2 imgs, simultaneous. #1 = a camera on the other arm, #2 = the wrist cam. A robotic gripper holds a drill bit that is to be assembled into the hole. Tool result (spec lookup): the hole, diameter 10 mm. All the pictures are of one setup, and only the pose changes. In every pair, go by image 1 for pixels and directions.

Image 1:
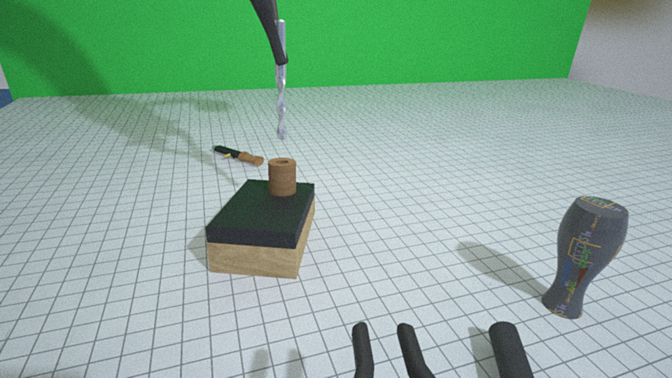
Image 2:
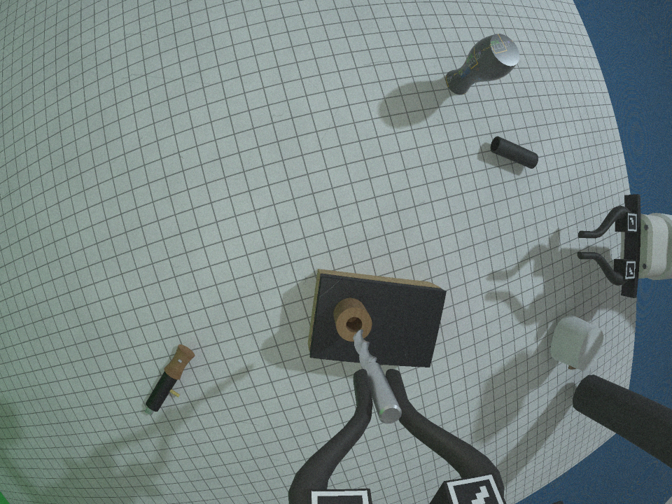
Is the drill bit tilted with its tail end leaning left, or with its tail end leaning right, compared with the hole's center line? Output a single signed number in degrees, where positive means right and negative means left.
0
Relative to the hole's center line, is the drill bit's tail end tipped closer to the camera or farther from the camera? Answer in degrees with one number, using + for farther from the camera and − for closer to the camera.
0
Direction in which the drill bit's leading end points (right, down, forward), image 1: [-0.04, 0.93, 0.37]

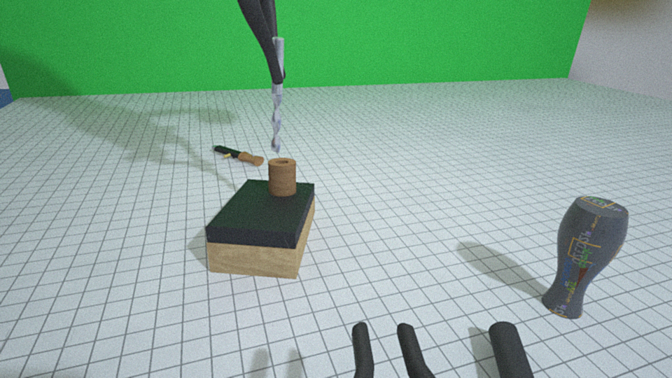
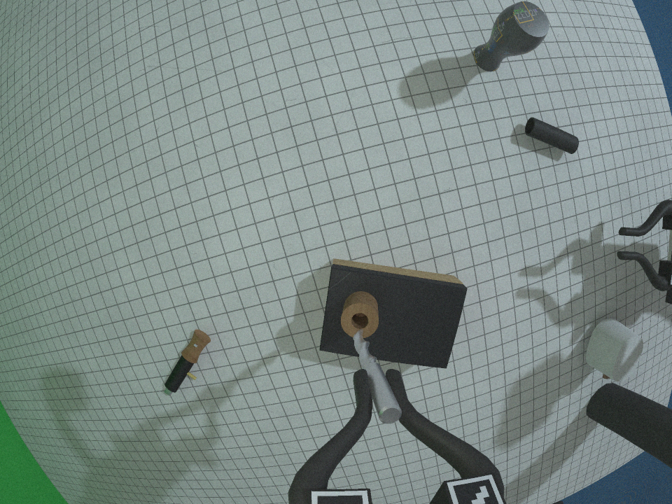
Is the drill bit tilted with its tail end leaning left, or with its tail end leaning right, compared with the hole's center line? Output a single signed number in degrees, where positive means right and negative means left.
3
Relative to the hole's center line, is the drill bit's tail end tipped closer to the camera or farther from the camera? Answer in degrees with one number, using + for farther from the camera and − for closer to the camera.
-10
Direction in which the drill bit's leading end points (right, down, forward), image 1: [-0.11, 0.85, 0.52]
